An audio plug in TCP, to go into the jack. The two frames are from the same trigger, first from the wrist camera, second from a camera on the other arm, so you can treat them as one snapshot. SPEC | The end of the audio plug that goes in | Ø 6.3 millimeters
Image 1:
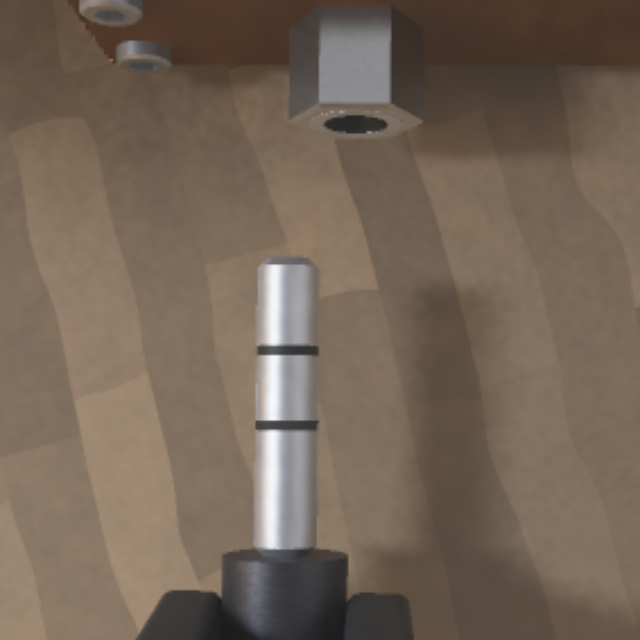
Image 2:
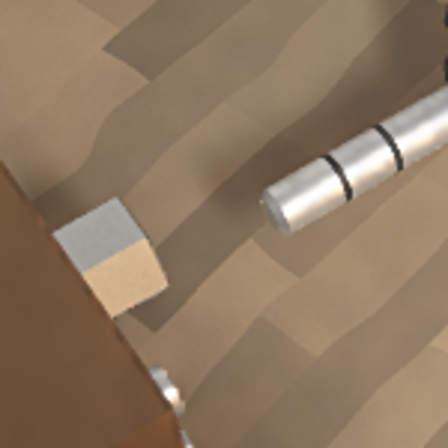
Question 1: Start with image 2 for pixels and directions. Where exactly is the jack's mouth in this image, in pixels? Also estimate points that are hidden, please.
(142, 243)
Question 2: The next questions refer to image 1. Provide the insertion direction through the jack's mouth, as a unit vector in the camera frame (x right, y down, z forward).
[0.01, -1.00, 0.08]
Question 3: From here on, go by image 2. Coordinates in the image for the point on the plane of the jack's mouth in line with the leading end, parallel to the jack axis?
(167, 275)
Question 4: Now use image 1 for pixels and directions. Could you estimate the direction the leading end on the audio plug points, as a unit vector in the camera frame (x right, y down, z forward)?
[0.01, -1.00, 0.08]
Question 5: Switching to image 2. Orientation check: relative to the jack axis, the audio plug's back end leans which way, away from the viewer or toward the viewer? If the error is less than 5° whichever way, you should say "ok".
ok
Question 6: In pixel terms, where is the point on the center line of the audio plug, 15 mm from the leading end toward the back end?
(372, 157)
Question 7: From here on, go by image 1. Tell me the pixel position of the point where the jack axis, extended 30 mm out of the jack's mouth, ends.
(353, 410)
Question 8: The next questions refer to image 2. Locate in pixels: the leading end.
(270, 216)
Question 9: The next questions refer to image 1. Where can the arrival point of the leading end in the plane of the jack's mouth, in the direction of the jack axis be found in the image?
(290, 120)
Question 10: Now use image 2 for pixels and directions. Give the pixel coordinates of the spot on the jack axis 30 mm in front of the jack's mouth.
(346, 126)
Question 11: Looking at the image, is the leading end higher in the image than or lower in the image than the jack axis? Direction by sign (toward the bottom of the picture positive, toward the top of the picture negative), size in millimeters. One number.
5
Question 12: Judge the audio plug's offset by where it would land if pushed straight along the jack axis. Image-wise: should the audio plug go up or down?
Up
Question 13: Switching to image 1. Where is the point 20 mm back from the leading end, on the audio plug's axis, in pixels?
(286, 455)
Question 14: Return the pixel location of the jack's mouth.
(355, 124)
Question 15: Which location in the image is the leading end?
(288, 259)
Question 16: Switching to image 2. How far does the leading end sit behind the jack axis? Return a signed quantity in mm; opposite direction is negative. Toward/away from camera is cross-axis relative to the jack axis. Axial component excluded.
-5
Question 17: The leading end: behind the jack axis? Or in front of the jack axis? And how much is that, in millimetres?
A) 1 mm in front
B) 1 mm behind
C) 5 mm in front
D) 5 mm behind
C
